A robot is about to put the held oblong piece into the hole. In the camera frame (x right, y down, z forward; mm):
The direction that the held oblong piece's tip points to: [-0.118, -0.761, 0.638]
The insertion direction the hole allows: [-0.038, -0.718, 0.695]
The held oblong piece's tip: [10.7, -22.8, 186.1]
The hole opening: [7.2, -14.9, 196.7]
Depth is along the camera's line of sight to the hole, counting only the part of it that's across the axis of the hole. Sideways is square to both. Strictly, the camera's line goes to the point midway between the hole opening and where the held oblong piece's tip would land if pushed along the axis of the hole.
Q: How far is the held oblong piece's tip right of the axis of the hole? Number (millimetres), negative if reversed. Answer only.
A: 5

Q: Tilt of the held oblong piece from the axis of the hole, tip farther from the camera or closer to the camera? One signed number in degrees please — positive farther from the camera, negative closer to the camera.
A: -4.5

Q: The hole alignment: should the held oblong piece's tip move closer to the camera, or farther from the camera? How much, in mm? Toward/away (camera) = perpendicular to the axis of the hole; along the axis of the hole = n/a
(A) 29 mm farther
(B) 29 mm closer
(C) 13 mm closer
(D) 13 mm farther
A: D

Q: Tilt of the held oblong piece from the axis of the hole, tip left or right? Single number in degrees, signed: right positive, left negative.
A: -4.1
